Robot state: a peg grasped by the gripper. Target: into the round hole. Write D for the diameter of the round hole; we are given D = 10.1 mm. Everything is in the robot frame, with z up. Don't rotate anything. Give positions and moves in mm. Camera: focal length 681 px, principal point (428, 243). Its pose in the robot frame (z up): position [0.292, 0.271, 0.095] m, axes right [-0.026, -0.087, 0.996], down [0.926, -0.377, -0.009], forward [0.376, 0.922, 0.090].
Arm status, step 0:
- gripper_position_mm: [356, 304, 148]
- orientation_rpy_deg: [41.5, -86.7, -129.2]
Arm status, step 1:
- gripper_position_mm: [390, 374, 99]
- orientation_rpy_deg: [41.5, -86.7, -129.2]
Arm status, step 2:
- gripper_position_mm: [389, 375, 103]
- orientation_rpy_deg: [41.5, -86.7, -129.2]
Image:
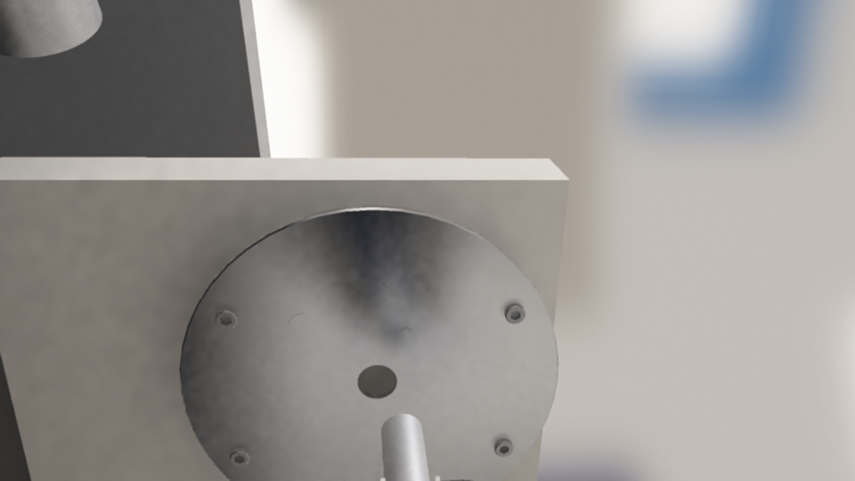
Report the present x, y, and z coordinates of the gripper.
[389, 375, 103]

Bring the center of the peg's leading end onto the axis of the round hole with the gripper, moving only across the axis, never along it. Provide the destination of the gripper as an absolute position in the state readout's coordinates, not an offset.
[390, 375, 98]
